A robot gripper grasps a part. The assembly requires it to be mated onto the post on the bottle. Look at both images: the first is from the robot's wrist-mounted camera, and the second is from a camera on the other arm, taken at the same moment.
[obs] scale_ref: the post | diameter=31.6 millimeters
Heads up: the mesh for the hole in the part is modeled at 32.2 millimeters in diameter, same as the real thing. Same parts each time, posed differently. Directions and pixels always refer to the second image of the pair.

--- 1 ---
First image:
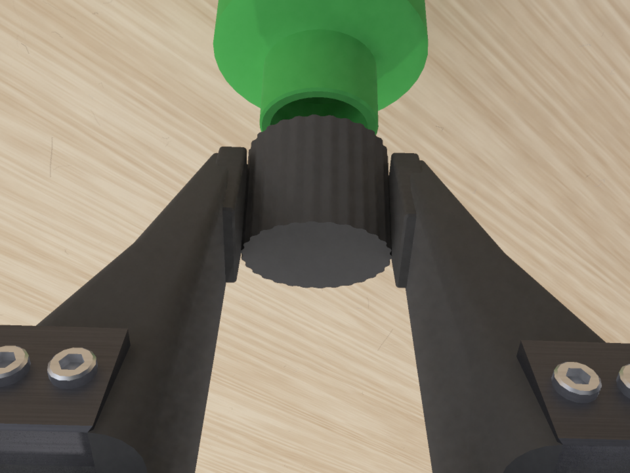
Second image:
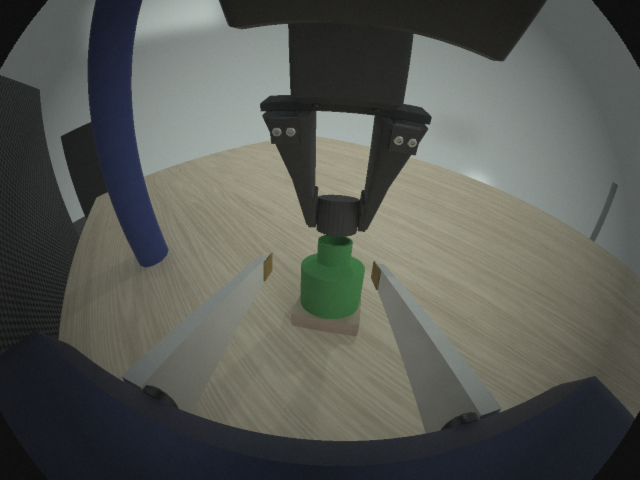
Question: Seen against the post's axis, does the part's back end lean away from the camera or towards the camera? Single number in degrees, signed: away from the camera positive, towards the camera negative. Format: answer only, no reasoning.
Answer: -0.1
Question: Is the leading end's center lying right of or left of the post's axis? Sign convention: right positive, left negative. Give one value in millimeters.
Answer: 0.0

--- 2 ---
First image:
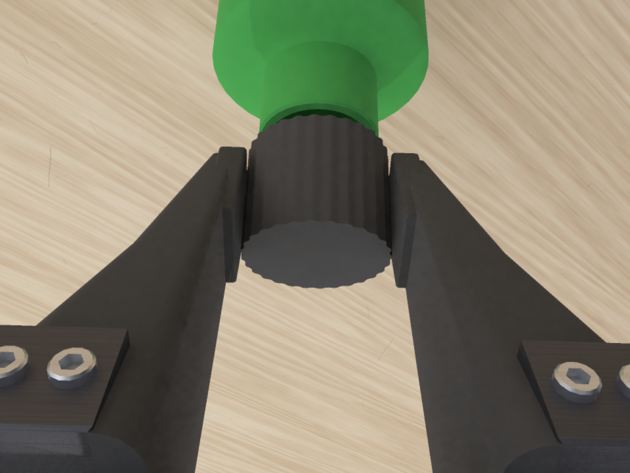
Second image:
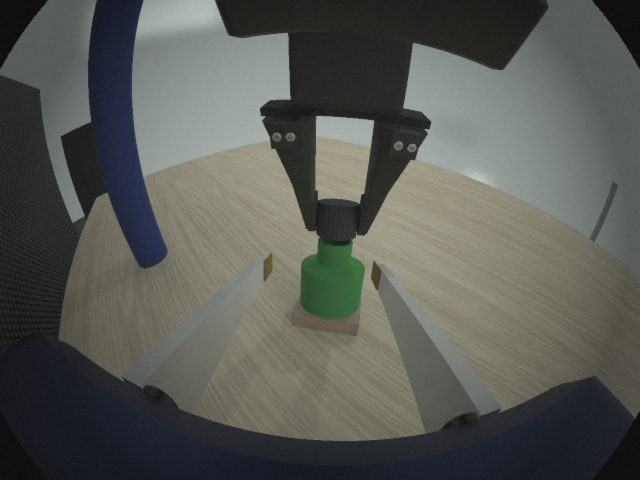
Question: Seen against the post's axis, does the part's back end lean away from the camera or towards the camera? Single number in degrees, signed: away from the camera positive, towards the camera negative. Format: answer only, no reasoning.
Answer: 0.0
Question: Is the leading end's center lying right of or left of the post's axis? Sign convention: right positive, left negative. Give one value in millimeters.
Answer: 0.0

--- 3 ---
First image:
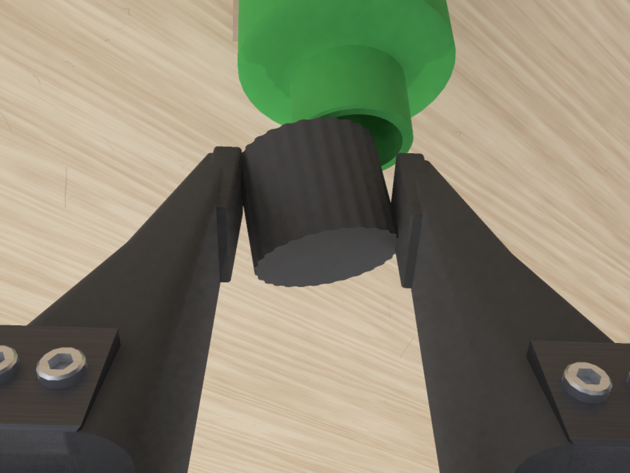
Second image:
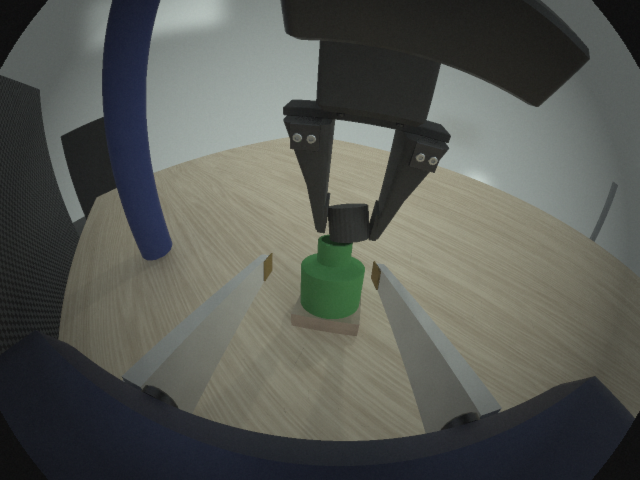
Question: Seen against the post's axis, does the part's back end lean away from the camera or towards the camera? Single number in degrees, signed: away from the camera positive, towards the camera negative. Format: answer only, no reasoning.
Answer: +4.7
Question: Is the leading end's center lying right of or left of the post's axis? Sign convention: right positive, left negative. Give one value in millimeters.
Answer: +12.3
